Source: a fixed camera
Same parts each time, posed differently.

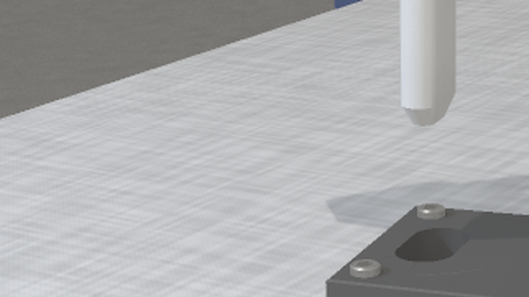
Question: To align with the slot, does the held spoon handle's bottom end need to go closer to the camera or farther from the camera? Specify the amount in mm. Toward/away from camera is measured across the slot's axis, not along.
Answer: closer, 9.2 mm

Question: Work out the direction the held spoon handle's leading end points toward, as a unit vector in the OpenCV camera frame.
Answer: [0.06, 0.90, 0.43]

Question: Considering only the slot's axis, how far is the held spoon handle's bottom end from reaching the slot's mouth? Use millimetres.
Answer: 21.8 mm

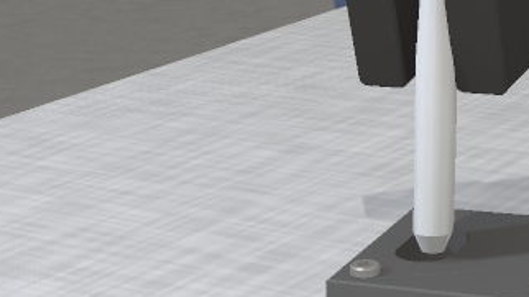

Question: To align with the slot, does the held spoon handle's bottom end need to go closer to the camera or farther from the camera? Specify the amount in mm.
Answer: farther, 3.2 mm

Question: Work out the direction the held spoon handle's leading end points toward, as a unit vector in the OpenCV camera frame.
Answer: [0.03, 0.94, 0.35]

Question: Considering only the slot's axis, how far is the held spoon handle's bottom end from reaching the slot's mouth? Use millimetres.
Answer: 0.6 mm

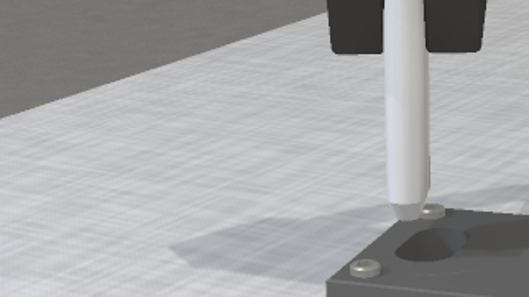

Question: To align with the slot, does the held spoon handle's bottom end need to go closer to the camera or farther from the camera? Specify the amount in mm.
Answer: farther, 1.0 mm

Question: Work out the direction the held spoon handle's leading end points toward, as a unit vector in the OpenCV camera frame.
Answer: [0.06, 0.92, 0.38]

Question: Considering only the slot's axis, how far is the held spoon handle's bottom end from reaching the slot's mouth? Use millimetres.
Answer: 6.5 mm
